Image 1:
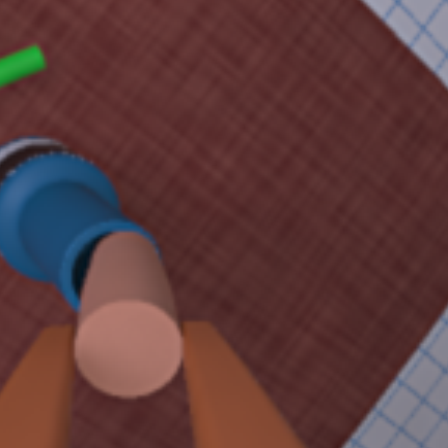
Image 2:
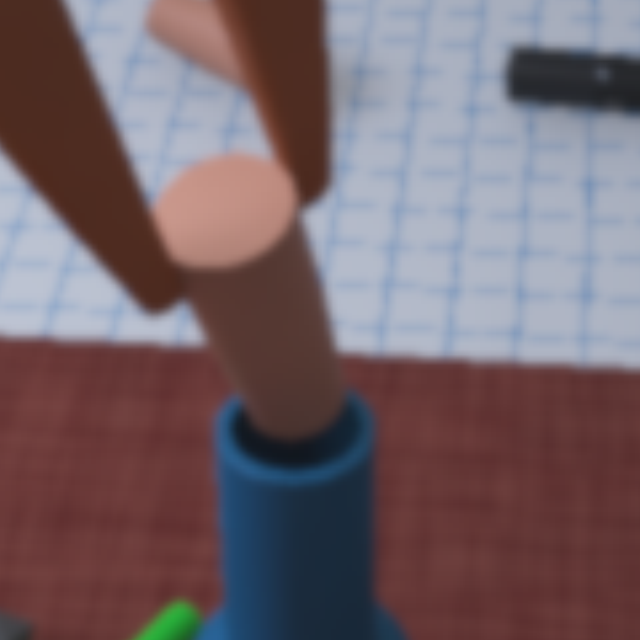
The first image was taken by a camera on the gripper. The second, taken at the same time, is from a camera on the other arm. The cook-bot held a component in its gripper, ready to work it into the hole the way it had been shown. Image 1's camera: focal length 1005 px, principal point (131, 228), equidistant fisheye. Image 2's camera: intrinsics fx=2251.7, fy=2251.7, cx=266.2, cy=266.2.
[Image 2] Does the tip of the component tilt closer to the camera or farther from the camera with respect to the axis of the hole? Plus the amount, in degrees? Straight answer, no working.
13° farther

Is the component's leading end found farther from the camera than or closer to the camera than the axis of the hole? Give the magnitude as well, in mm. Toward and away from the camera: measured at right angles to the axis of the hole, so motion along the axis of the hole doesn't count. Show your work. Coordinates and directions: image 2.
Image 2: tip at (297, 397), hole at (295, 426)
Image 1: tip at (125, 262), hole at (113, 273)
Let g be the gap along the axis, d the offset away from image 2's camera, and s the offset to the right in image 2
s ≈ 0.3 mm
In image 2 it looks 4.3 mm out along the axis: 0.75 g + 0.67 d = 4.3
In image 1 it looks -3.7 mm across the axis (down is positive): -0.97 d - 0.25 s = -3.7
Solving: g = 2.4 mm, d = 3.7 mm
So: 3.7 mm farther

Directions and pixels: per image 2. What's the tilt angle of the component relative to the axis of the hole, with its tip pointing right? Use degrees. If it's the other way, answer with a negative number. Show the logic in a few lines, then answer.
Tip at (297, 397)
30 mm back along its center line: (249, 275)
If it were straight, that would be at (293, 237)
The difference has a component of 44.4 px left
At about 7.09 px/mm, that's 44.4 / 7.09 = 6.3 mm
Its back end leans asin(6.3 / 30) = 12° that way, so its tip points right
So: +12
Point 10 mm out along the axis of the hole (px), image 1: (126, 285)
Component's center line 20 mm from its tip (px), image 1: (127, 297)
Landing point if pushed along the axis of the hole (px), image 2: (297, 409)
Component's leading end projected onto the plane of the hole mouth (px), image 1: (122, 259)
